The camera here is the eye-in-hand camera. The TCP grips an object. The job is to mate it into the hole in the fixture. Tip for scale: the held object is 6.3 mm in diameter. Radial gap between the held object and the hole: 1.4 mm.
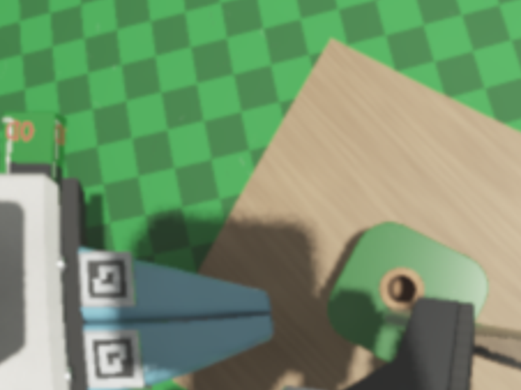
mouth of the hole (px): (401, 289)
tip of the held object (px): (395, 317)
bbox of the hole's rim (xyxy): [386, 274, 416, 303]
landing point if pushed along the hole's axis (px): (395, 316)
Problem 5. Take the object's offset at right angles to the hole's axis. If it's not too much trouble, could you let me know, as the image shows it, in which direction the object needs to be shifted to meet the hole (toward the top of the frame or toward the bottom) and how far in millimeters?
Toward the top of the frame, 8.6 mm
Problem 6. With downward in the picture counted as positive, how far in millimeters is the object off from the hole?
+8.6 mm
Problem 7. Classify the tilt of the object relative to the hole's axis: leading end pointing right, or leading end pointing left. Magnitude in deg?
left, 13 deg
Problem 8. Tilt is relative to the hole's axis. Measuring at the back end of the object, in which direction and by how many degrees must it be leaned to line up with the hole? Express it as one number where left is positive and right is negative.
+13°
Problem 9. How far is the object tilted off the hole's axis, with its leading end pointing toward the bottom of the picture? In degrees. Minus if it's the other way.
-1
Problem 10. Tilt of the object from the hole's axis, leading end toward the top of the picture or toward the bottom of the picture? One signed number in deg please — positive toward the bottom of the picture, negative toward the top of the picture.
-1
